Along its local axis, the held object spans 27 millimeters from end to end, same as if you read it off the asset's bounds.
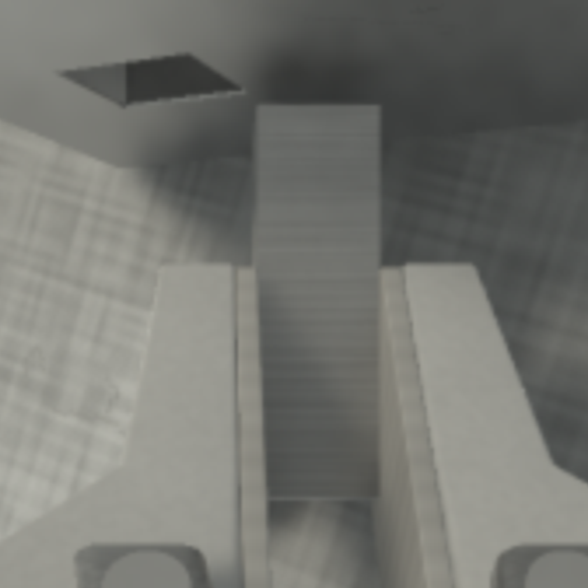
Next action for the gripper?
Roll the held object 24° counterclockwise, as seen from its rear end. Shift the held object 11.2 mm left and 3.8 mm to the near side. Then guide it straight in.
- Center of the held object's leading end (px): [312, 117]
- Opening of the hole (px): [154, 83]
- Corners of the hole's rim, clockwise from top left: [58, 72], [187, 54], [244, 92], [126, 107]
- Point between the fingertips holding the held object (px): [311, 342]
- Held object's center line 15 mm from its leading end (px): [313, 325]
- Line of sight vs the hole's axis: 74°
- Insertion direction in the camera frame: [0.00, -1.00, 0.01]
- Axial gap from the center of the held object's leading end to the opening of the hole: 1.5 mm
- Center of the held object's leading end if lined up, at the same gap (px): [154, 104]
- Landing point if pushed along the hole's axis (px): [312, 97]
